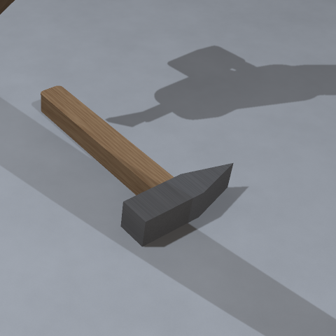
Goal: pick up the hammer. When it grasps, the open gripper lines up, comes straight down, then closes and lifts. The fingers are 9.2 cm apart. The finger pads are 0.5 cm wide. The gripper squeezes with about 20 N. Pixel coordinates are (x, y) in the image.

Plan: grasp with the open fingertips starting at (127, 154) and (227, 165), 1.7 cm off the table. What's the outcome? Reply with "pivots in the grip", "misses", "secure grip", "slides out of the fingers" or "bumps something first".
bumps something first
